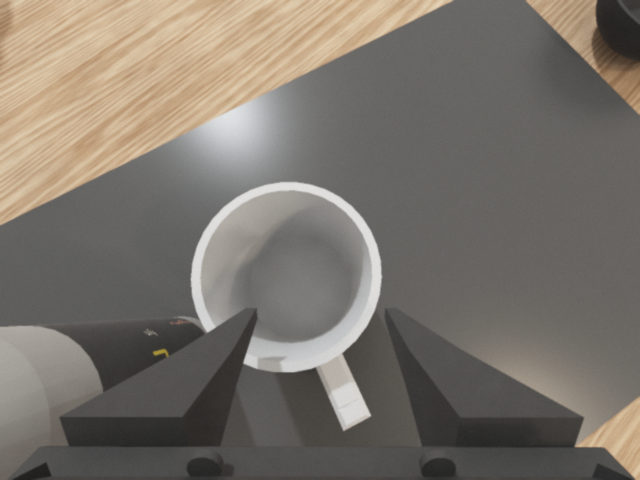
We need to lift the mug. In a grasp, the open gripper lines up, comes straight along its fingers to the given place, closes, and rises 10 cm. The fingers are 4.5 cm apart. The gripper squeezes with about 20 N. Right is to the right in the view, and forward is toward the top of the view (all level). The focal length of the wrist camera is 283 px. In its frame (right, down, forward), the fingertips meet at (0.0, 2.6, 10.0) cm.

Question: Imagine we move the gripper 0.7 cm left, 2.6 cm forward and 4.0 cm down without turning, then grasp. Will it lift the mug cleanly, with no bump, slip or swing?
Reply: No.
